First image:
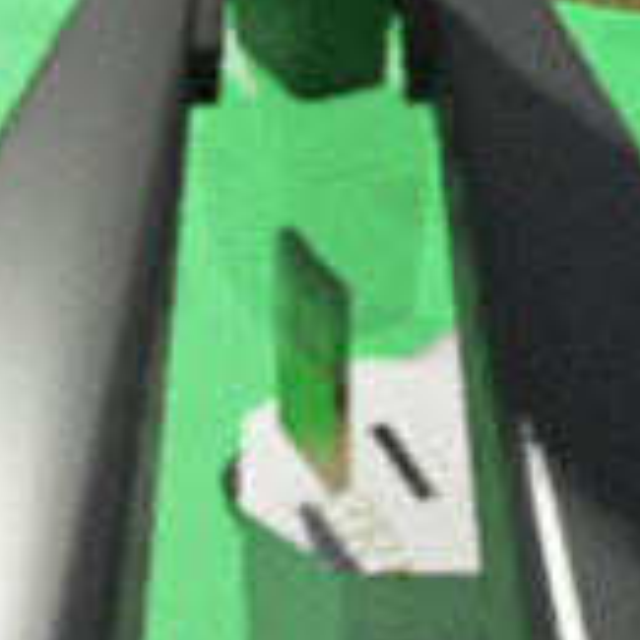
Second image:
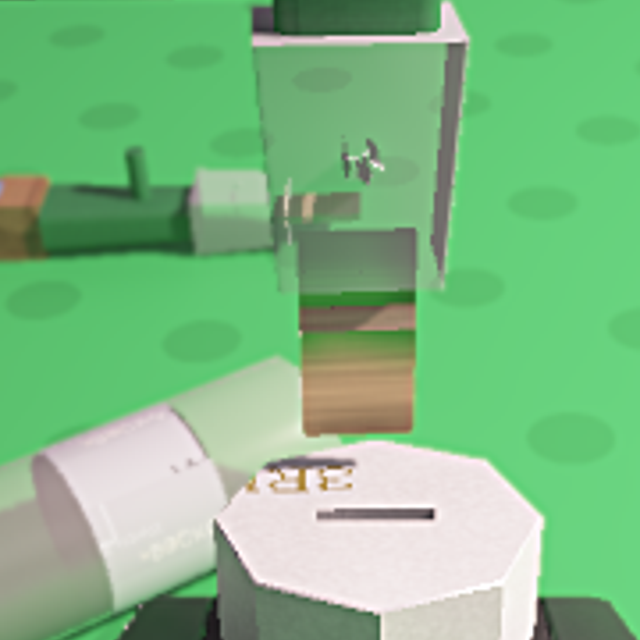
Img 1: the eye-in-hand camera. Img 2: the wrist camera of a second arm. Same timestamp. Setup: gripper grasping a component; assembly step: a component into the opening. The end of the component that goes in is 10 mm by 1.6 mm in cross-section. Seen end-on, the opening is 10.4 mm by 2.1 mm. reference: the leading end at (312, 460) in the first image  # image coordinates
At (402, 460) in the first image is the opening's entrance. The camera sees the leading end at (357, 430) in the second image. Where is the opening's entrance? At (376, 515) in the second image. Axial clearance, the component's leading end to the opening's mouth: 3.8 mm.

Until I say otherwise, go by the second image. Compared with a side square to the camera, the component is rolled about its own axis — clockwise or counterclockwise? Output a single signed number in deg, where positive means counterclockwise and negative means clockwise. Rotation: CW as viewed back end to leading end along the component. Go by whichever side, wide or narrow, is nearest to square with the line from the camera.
4
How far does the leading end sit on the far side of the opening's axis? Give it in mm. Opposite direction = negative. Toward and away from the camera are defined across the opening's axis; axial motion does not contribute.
8.4
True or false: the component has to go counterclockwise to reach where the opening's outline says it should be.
False.
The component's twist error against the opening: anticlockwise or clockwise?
The twist error is anticlockwise.
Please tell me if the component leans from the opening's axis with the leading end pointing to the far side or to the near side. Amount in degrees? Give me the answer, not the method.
0 deg
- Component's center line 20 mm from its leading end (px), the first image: (311, 241)
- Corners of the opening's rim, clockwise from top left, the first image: (364, 426), (387, 420), (441, 497), (417, 504)
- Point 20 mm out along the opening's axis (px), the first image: (403, 250)
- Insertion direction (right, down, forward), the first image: [0.02, 0.92, 0.40]
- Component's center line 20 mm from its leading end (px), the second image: (356, 215)
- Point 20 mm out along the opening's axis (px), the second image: (376, 299)
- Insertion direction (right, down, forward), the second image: [0.00, 0.82, 0.57]
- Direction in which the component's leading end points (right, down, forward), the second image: [0.00, 0.82, 0.57]
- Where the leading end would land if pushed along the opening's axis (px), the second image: (358, 467)
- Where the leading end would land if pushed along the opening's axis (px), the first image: (313, 499)
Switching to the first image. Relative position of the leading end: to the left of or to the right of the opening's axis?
Left
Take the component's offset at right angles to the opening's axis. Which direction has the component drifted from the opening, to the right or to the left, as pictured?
It has drifted to the left.
